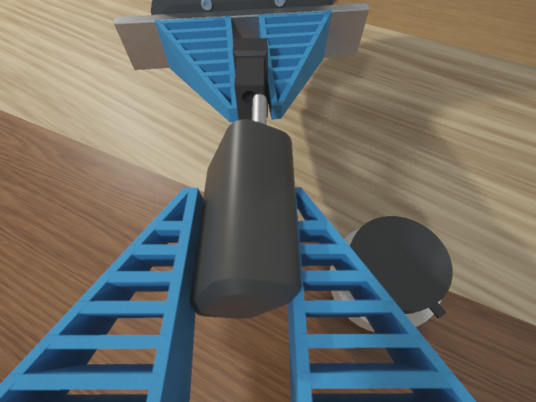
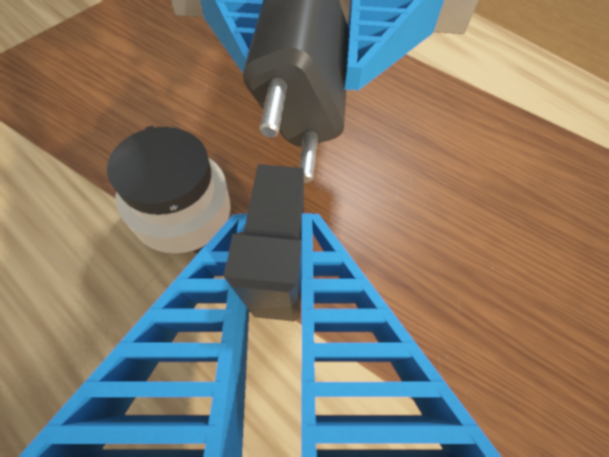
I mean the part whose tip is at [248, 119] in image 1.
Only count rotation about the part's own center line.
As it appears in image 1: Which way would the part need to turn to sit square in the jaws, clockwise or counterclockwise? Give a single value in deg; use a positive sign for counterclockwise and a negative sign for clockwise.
+26
